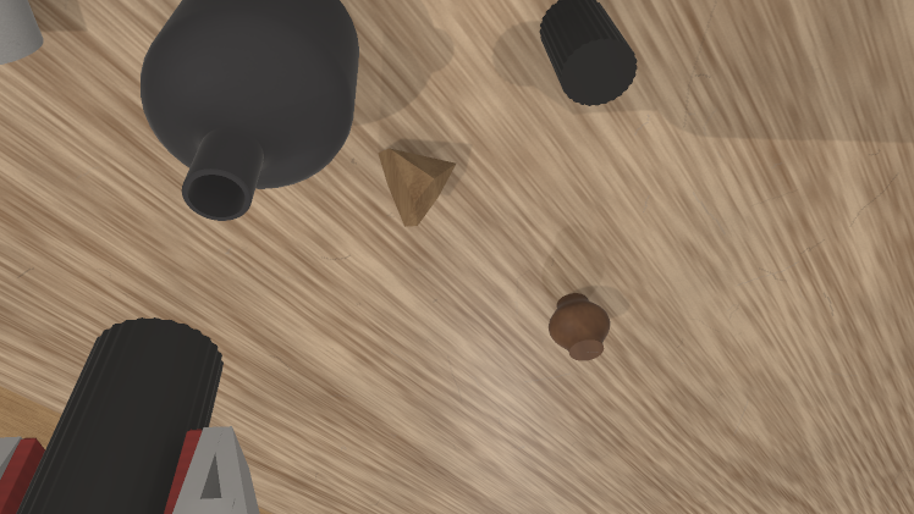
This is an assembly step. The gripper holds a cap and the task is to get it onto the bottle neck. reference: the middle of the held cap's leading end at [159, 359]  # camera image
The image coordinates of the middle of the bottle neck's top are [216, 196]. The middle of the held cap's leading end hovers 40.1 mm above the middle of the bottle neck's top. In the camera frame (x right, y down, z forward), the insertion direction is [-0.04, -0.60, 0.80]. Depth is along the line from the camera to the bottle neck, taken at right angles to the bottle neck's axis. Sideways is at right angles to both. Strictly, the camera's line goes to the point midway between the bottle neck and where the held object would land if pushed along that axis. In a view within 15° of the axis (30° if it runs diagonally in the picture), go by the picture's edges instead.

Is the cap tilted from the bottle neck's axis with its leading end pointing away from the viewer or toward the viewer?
away
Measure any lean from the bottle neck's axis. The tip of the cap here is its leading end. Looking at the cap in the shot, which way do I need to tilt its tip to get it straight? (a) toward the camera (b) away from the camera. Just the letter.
a
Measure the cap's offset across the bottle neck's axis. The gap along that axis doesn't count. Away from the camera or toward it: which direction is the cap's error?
Away from the camera.
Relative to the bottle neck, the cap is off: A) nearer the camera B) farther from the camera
B
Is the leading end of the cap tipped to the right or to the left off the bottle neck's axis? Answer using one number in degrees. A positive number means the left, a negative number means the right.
1
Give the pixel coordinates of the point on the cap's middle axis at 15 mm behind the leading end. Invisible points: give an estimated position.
[129, 445]
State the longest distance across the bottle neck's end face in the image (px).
71
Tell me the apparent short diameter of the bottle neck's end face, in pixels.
50
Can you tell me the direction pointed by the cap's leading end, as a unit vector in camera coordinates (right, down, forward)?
[-0.06, -0.57, 0.82]
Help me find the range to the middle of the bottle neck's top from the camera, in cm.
13.9 cm
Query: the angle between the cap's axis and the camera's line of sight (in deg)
54
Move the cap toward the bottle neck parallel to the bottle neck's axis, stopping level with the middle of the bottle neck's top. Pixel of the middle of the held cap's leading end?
[215, 201]
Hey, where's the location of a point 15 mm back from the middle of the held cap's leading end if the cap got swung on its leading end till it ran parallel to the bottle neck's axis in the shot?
[128, 447]
